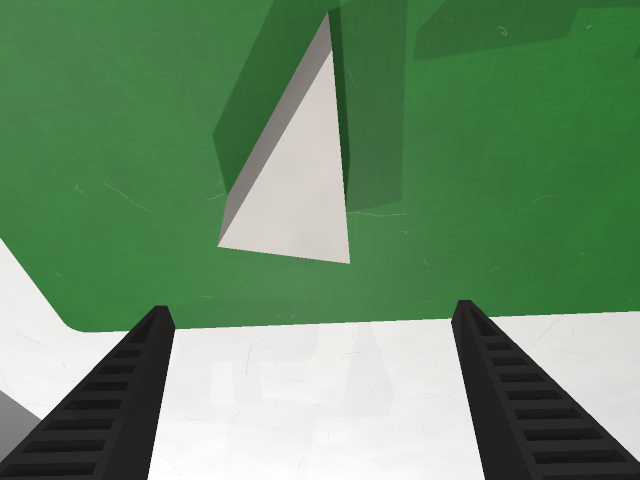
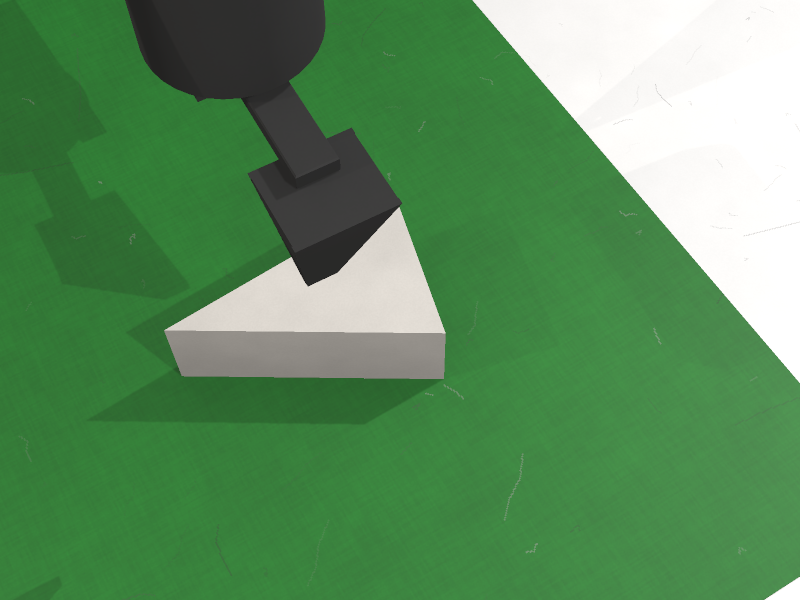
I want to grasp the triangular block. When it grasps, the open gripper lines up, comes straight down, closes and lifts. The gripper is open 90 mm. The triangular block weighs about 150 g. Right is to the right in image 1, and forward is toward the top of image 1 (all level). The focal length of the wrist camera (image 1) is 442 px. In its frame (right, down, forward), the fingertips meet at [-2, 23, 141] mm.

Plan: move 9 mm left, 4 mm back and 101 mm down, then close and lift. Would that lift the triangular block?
Yes.
